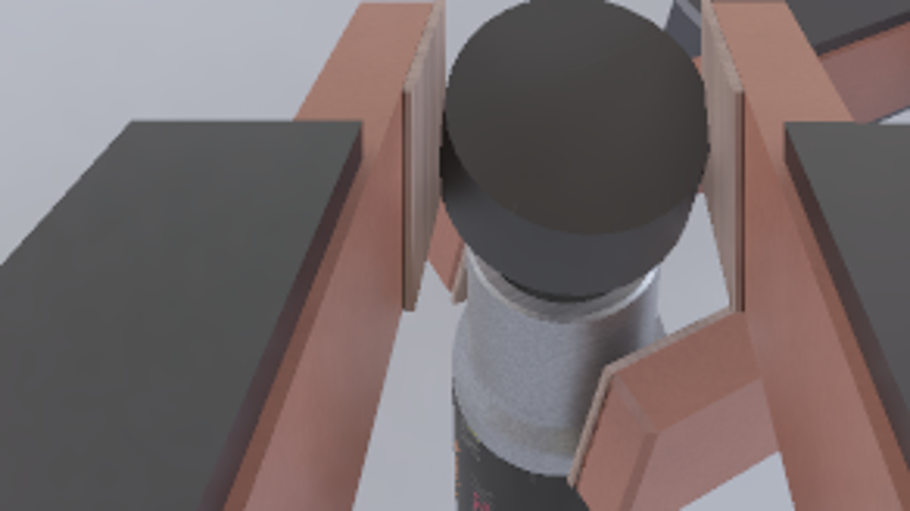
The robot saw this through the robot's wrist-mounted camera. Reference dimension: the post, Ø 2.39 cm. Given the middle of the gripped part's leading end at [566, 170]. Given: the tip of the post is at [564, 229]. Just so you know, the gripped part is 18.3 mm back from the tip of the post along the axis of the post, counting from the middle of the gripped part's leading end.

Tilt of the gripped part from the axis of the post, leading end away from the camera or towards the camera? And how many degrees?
Away, 7 degrees
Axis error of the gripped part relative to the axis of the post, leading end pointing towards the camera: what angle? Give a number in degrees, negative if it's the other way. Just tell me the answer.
-7
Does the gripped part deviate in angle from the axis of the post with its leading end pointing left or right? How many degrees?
Left, 6 degrees
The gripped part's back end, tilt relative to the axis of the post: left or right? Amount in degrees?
Right, 6 degrees
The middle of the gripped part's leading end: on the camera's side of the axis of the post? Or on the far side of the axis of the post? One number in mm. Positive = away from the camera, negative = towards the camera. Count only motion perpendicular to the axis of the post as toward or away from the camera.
-6.1
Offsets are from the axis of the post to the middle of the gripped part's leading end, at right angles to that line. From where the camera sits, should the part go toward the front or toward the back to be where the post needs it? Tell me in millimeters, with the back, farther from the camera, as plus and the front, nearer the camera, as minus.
+6.1 mm
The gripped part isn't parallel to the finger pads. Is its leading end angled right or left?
Left
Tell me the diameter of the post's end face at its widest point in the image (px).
189 px
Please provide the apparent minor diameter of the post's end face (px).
164 px
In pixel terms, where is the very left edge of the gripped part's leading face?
[438, 157]
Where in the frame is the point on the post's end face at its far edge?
[567, 151]
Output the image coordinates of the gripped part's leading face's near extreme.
[560, 296]
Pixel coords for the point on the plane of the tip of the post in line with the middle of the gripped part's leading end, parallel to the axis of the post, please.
[562, 274]
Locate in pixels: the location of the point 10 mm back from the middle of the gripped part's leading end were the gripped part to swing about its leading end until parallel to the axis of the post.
[568, 107]
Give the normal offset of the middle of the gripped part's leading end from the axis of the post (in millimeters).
6.1 mm
